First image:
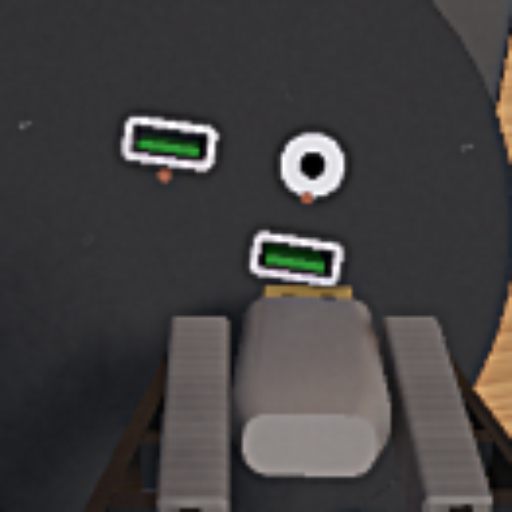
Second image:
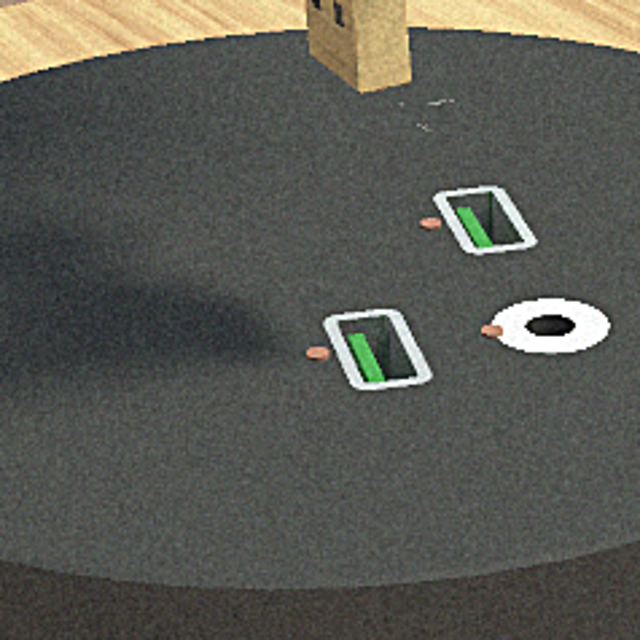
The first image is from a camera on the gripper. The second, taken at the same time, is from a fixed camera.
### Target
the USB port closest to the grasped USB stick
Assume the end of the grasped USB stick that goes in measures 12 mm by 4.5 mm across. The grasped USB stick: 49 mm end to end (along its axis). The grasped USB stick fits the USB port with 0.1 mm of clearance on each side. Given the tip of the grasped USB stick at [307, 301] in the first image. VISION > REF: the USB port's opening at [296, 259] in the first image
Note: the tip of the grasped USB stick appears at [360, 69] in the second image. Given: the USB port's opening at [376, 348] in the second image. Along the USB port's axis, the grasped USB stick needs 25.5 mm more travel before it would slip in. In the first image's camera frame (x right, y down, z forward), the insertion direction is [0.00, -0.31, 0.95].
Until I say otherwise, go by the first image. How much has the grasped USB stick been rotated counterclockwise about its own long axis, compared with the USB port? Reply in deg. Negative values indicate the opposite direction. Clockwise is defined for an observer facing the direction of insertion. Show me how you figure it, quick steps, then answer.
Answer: Across its tip, its midline runs from [264, 300] to [350, 302]
Matched to the USB port, that would run from [265, 294] to [349, 308]
So it's rolled about 9° counterclockwise
Answer: 9
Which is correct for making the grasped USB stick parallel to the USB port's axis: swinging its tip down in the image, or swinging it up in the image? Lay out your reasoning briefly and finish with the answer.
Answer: Tip at [307, 301]
30 mm back along its center line: [308, 376]
If it were straight, that would be at [327, 366]
The difference has a component of 10.2 px down in the image
At about 8.55 px/mm, that's 10.2 / 8.55 = 1.2 mm
Its back end leans asin(1.2 / 30) = 2° that way, so its tip points up in the image
Answer: Down
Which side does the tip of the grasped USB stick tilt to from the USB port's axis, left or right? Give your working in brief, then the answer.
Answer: Tip at [307, 301]
30 mm back along its center line: [308, 376]
If it were straight, that would be at [327, 366]
The difference has a component of 18.6 px left
At about 8.93 px/mm, that's 18.6 / 8.93 = 2.1 mm
Its back end leans asin(2.1 / 30) = 4° that way, so its tip points right
Answer: Right
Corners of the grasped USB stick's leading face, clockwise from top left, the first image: [264, 284], [351, 286], [350, 317], [264, 315]
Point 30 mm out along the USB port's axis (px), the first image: [310, 303]
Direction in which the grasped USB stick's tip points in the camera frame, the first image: [0.07, -0.35, 0.94]
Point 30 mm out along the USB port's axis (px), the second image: [367, 14]
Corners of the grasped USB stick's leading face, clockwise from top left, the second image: [309, 56], [359, 44], [413, 83], [360, 95]
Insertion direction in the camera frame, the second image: [0.06, 0.83, 0.56]
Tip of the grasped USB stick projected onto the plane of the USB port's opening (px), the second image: [367, 350]
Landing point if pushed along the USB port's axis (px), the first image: [295, 263]
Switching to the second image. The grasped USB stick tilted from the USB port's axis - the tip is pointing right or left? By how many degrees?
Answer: 4° right
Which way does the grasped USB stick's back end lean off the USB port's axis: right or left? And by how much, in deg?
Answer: 4° left
